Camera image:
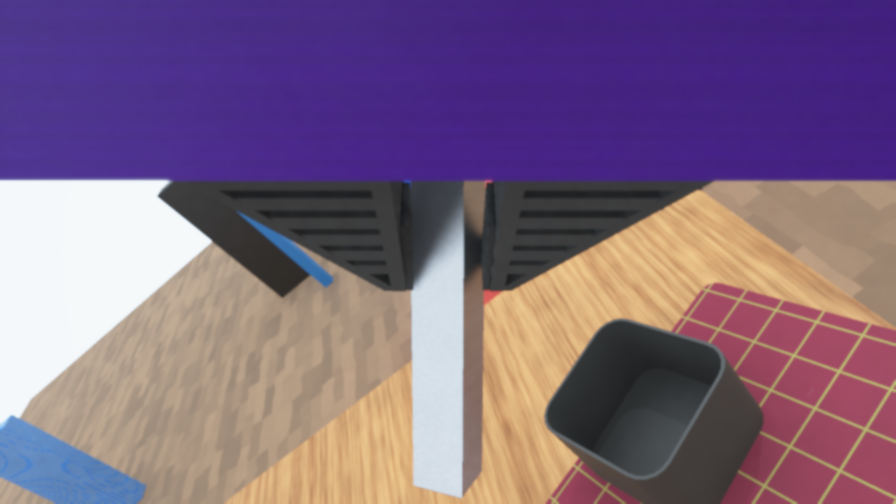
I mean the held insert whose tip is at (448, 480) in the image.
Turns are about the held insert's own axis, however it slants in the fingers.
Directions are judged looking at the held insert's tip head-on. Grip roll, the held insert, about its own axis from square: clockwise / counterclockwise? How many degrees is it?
counterclockwise, 25°
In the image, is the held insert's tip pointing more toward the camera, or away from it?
away
